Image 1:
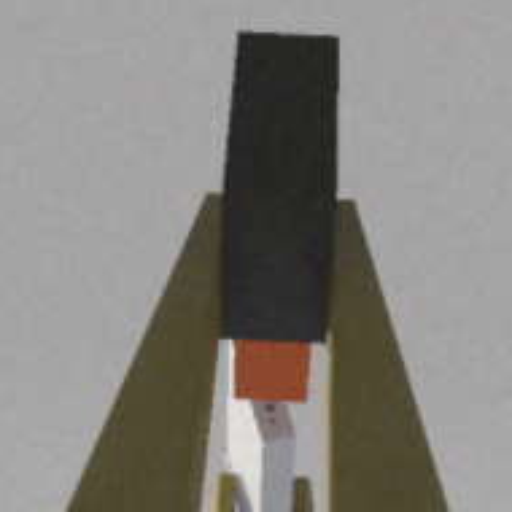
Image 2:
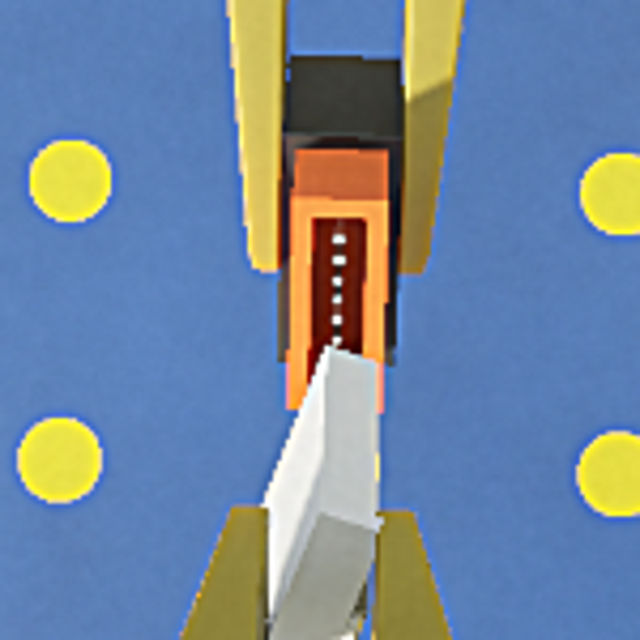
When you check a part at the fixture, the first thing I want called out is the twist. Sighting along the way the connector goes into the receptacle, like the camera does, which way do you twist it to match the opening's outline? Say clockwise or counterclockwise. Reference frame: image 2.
counterclockwise

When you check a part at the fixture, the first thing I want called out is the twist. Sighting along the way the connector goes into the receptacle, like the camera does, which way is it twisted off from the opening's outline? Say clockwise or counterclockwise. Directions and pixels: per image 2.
clockwise

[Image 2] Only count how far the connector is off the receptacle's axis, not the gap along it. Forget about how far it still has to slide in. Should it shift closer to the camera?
Yes

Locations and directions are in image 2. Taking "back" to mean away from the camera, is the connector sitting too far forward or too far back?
too far back

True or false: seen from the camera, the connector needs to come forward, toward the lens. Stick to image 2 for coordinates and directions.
True

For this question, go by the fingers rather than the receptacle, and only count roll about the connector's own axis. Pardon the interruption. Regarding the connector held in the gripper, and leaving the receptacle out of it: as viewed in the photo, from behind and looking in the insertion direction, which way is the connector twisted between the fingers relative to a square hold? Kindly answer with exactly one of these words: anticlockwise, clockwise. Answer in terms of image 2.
clockwise

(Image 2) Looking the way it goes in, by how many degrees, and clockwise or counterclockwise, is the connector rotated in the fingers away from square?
It's rotated 18° clockwise away from square.

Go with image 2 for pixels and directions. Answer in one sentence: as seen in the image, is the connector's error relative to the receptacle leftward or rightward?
Its error is leftward.

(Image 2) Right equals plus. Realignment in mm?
1 mm

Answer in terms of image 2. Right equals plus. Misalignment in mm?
-1 mm
